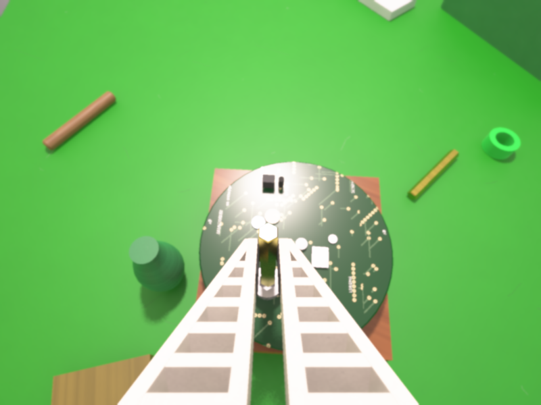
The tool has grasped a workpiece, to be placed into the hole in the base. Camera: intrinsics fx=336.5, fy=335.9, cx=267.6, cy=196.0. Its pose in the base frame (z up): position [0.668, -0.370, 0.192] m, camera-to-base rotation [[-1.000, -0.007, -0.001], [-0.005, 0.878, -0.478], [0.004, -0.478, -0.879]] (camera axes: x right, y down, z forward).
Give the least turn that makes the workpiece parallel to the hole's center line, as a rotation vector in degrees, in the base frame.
[-7, 0, 0]

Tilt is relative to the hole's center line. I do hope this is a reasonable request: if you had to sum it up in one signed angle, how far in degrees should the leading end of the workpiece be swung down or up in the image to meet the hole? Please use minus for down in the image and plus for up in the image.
+7°

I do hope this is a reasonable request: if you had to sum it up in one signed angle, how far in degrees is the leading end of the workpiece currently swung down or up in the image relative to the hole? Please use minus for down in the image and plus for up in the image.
-7°

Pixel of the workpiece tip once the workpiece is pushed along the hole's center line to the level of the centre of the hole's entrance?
(267, 281)

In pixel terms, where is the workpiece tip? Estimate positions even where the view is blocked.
(267, 279)

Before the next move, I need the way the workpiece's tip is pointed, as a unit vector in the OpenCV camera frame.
[0.00, 0.51, 0.86]

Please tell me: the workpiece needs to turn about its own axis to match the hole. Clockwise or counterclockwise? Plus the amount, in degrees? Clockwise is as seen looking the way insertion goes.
Clockwise, 4°

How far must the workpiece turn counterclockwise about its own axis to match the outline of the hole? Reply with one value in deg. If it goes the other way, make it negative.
-4

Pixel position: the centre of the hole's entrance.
(267, 281)

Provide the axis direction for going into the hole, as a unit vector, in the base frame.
[-0.01, -0.09, -1.00]

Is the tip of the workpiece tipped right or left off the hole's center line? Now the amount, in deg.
0°

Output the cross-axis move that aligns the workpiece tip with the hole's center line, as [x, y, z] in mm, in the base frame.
[0.3, -0.1, 0.0]

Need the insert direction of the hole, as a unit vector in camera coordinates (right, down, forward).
[0.00, 0.40, 0.92]

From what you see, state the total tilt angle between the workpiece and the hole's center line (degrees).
7°
